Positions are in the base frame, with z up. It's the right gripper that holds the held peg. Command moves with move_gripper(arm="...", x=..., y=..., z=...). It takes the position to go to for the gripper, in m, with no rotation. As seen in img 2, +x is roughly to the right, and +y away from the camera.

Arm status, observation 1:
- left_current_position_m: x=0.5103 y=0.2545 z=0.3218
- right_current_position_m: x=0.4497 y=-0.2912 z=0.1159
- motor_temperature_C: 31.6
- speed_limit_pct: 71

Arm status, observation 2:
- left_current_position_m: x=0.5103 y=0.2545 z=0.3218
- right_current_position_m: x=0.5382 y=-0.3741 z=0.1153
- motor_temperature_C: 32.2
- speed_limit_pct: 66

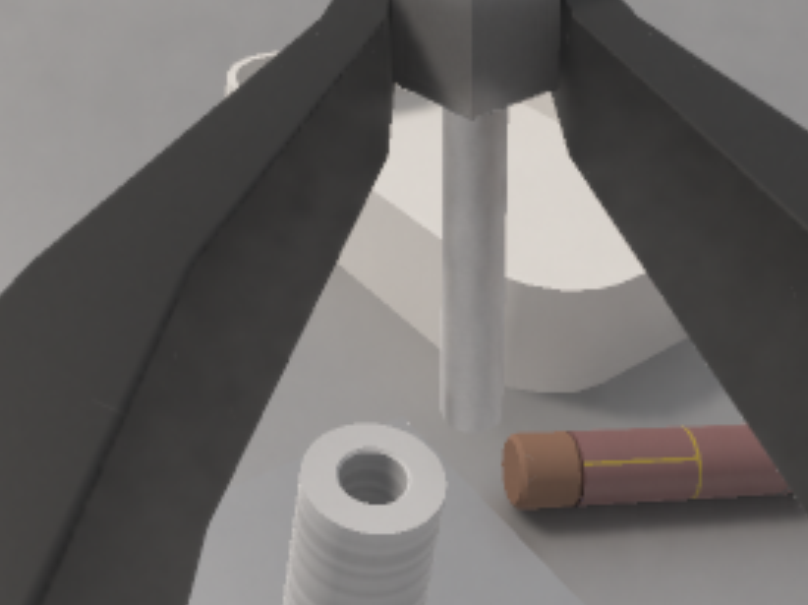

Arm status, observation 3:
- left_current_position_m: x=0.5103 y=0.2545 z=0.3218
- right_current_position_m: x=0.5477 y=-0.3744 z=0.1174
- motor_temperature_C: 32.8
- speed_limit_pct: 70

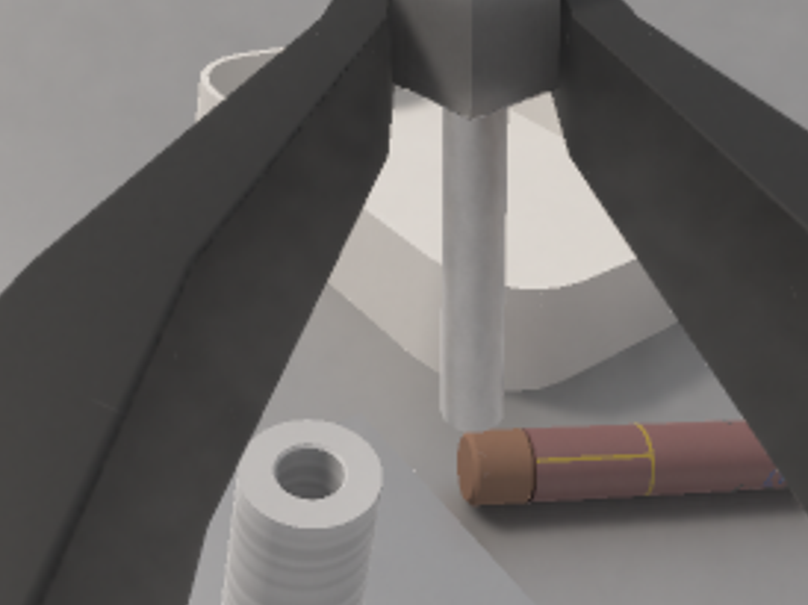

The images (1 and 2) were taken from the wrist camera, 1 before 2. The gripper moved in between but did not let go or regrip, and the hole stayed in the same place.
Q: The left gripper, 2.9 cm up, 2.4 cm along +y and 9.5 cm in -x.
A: move_gripper(arm="left", x=0.4153, y=0.2785, z=0.3508)
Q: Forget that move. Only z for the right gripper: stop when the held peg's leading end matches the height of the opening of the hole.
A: move_gripper(arm="right", x=0.5477, y=-0.3744, z=0.1030)
